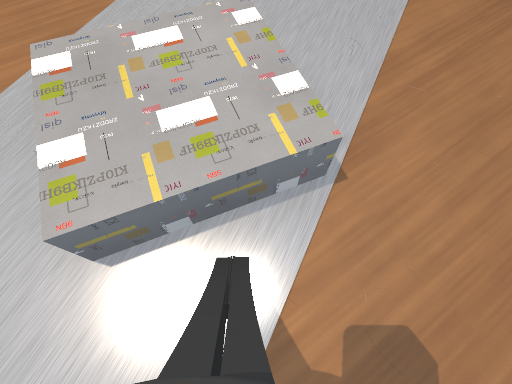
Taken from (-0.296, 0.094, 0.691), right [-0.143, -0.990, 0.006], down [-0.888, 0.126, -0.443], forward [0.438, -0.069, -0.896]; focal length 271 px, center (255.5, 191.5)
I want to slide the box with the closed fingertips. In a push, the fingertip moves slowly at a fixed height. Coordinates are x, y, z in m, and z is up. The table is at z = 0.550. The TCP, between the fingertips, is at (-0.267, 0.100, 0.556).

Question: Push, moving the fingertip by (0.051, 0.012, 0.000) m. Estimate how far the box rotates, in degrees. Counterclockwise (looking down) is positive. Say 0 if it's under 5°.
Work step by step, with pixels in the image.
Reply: The push goes from (233, 263) to (202, 175).
In the image, it goes mostly up.
The center of mass is at (179, 110). Projected to the push's height, it's at (184, 124).
The push's line passes through the center of mass.
Pushing up, through the center of mass, slides it with almost no turn.
Answer: 0
